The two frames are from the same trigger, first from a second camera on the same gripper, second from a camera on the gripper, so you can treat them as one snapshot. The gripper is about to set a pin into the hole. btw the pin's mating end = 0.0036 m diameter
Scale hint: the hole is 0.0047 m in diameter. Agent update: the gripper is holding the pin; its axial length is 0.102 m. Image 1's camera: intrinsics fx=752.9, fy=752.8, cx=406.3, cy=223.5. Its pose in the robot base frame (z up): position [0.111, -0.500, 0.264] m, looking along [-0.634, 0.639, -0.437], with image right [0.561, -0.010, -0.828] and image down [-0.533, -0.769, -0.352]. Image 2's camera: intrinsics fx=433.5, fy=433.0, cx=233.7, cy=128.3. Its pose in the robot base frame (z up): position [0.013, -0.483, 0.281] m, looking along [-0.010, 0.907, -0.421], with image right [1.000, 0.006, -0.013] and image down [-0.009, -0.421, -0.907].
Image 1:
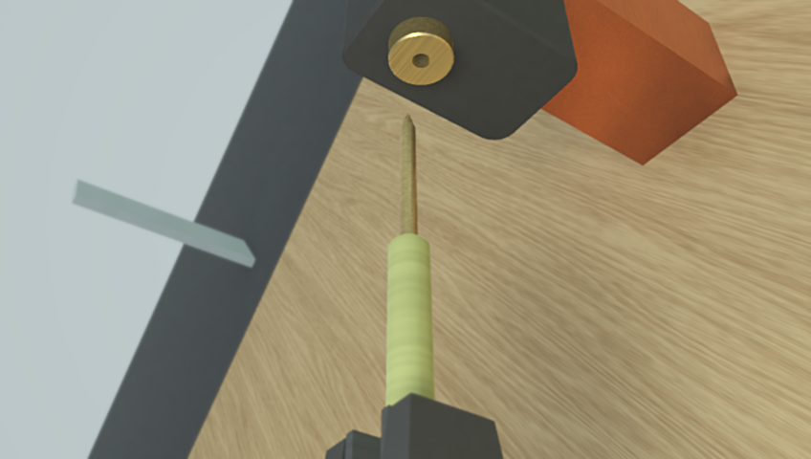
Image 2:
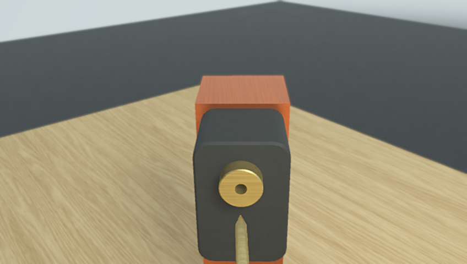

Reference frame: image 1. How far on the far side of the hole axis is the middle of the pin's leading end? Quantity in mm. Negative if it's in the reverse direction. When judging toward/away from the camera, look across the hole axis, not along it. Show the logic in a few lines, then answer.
Image 1: tip at (407, 113), hole at (421, 60)
Image 2: tip at (240, 215), hole at (240, 189)
Let g be the gap along the axis, d the offset away from image 1's camera, and s the offset to the right in image 1
s ≈ -3.4 mm
In image 1 it looks 12.1 mm out along the axis: 0.63 g + 0.78 d + 0.01 s = 12.1
In image 2 it looks 0.1 mm across the axis (right is positive): -0.81 d + 0.59 s = 0.1
Solving: g = 22.5 mm, d = -2.6 mm
So: -2.6
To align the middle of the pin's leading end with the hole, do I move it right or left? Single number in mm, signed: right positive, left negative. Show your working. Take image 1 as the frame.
Tip at (407, 113), hole at (421, 60)
Gap along the axis ≈ 22.4 mm
Pushed straight in, it lands at (407, 52)
Its miss has a component of 13.2 px left
Scale that way ≈ 3.93 px/mm
Offset = 13.2 / 3.93 = 3.4 mm
So: 3.4
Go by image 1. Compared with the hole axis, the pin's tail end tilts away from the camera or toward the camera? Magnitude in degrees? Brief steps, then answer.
If it were straight, the pin would be seen about 43° from end-on
It's seen about 41° from end-on
Its tail end leans 43 - 41 = 2° toward the camera, so its tip points away from the camera
So: Toward, 2°
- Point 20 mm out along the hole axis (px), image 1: (422, 114)
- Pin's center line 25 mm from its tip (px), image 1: (408, 191)
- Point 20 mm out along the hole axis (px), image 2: (240, 221)
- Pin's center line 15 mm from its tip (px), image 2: (241, 246)
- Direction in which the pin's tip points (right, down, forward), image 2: [-0.01, -0.40, 0.91]
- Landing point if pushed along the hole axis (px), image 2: (241, 179)
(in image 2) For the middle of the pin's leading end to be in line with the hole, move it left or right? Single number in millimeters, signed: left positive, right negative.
0.1
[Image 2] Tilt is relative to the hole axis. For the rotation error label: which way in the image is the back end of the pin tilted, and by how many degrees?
Right, 2°
